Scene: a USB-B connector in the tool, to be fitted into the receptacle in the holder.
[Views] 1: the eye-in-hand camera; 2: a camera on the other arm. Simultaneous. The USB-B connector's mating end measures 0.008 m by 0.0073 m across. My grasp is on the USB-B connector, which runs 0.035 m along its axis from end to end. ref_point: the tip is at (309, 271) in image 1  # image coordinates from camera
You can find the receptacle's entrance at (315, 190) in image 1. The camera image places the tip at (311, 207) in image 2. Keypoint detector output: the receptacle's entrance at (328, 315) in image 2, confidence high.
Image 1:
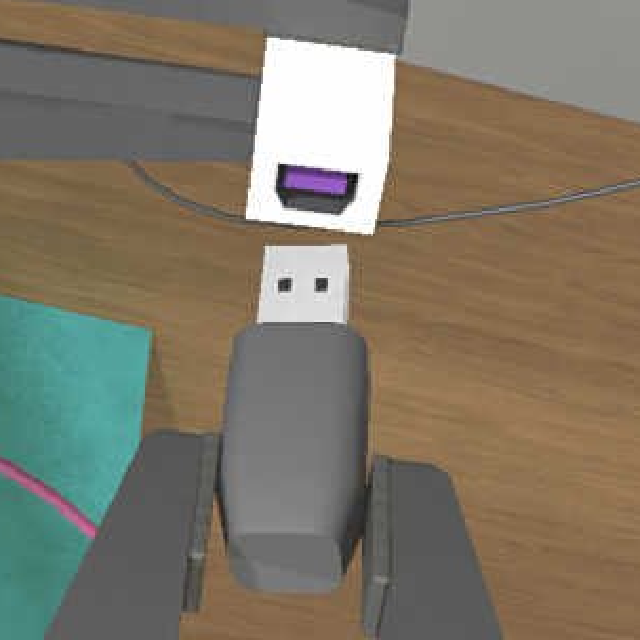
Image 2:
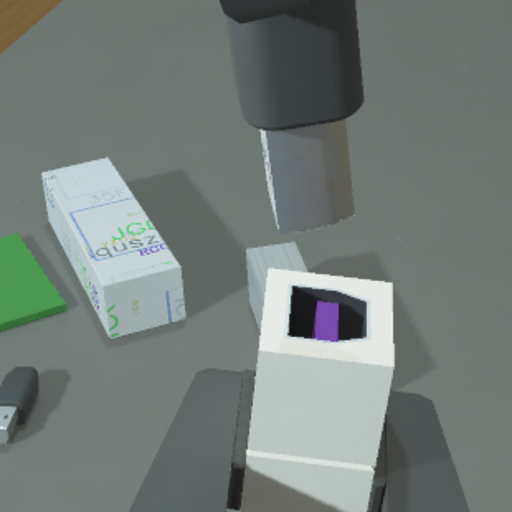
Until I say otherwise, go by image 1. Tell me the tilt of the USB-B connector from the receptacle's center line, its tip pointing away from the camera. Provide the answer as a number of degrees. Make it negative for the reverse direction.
12.0

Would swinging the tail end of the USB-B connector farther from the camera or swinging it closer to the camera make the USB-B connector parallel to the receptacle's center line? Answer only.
Farther

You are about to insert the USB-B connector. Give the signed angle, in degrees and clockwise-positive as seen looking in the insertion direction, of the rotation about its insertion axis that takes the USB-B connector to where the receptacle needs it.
+10.9°

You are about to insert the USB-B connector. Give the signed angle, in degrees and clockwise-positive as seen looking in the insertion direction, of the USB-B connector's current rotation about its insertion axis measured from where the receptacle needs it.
-10.9°

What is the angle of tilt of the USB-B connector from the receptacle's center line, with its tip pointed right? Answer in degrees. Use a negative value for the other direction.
-0.3

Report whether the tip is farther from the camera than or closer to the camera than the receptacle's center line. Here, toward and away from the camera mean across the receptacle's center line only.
Closer

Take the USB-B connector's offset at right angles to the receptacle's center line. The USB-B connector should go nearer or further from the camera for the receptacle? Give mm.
Further, 3 mm.
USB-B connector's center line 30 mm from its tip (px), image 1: (289, 514)
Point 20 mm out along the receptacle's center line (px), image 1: (300, 352)
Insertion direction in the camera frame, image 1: [0.13, -0.77, 0.62]
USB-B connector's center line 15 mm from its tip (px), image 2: (295, 66)
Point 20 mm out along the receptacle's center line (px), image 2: (353, 142)
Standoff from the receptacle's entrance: 12 mm
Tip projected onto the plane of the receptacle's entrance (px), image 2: (297, 311)
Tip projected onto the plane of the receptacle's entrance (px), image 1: (318, 172)
